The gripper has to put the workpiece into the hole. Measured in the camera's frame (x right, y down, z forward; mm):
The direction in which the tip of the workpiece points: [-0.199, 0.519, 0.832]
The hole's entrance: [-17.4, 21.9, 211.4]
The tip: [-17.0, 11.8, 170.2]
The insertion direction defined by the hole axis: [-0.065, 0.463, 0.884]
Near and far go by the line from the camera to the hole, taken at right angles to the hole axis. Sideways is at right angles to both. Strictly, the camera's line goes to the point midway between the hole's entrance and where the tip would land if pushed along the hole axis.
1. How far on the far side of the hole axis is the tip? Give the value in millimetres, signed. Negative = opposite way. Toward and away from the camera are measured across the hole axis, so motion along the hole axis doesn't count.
-10.0
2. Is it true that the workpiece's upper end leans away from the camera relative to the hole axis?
yes
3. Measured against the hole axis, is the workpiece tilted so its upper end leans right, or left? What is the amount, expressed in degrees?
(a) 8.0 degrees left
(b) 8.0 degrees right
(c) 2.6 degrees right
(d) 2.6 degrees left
b
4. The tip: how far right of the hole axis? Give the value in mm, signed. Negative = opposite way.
-3.1
